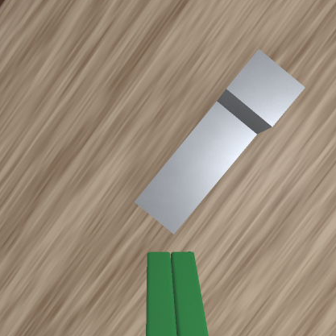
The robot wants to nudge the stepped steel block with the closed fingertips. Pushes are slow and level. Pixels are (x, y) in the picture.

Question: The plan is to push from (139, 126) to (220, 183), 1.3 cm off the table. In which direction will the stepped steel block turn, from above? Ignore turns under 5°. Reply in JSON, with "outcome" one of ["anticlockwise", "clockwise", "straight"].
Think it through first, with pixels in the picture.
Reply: In the picture, it goes mostly right.
The center of mass is at (223, 133).
The push's line passes below the center of mass.
Pushing right, below the center of mass, turns it counterclockwise.
Answer: {"outcome": "anticlockwise"}
